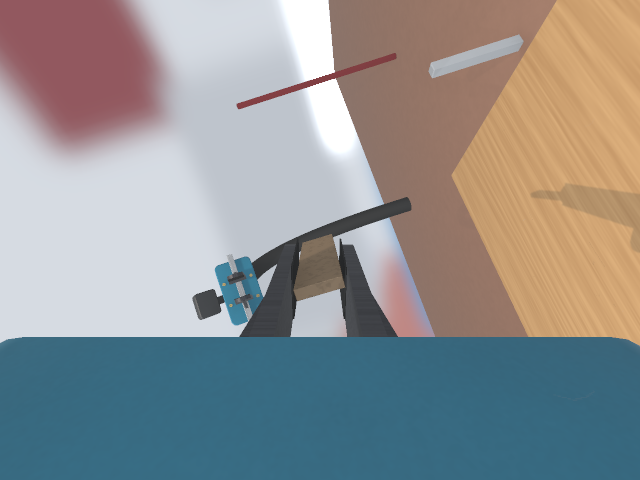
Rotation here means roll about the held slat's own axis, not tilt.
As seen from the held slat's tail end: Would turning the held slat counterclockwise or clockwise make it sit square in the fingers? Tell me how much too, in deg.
17.0 degrees clockwise
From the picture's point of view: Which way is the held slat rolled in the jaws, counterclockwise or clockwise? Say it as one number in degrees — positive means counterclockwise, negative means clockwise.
17.0
